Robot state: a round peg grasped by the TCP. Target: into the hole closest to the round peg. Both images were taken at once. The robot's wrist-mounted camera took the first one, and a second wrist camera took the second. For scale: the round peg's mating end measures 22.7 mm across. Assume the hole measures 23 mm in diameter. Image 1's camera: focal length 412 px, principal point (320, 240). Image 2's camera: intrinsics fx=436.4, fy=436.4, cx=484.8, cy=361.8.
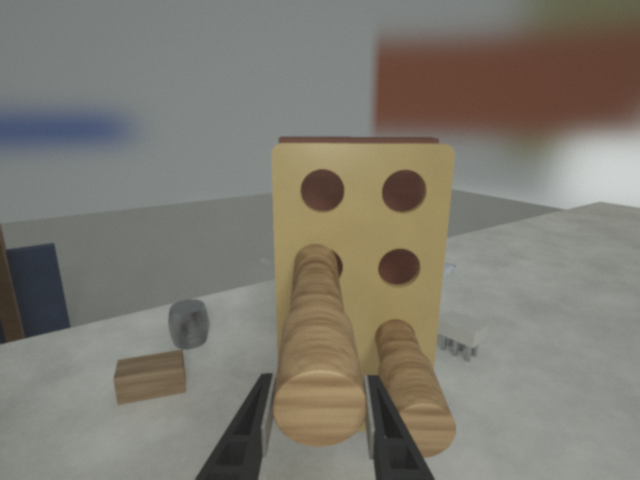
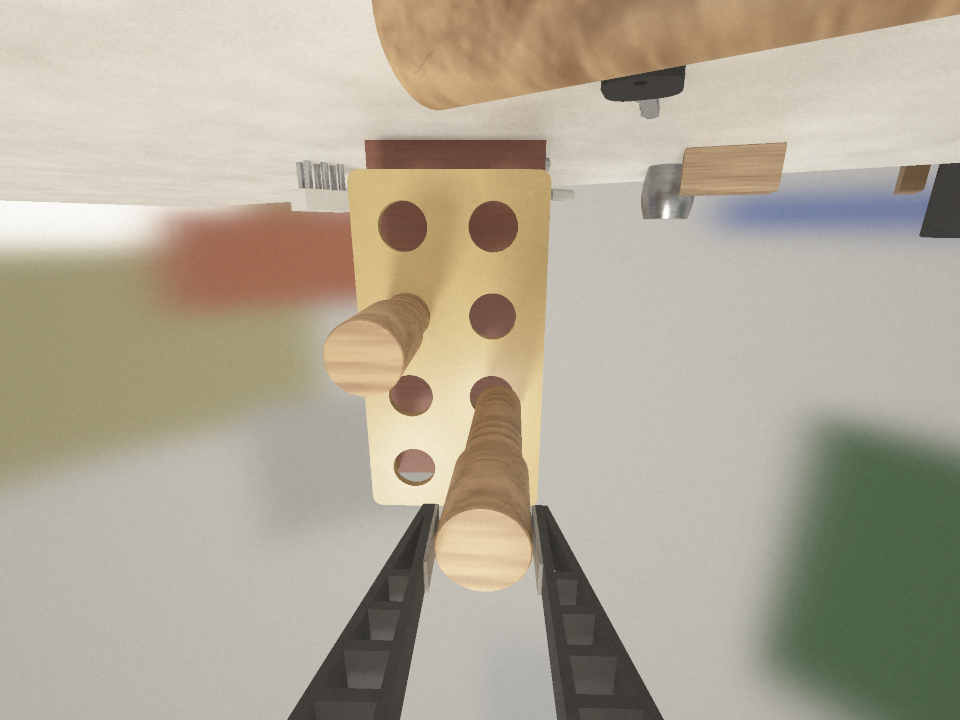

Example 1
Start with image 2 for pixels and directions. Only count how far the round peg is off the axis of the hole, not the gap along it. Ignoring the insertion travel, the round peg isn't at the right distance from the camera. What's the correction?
Bring it closer to the camera.
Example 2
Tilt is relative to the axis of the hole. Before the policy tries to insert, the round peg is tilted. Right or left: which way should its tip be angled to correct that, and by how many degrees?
Left, 3 degrees
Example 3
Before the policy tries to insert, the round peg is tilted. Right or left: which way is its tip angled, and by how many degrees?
Right, 3 degrees
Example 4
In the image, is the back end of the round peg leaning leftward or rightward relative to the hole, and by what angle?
Leftward, 3°
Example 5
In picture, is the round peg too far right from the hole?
Yes
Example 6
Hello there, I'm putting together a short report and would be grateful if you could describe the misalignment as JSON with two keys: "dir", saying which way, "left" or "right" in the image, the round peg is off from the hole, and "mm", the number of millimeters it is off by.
{"dir": "right", "mm": 3.5}
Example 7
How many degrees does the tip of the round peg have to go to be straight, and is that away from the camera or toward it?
2°, toward the camera
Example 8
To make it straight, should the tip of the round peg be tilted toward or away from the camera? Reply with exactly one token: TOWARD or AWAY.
TOWARD
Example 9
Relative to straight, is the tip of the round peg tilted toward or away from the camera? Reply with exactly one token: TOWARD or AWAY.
AWAY
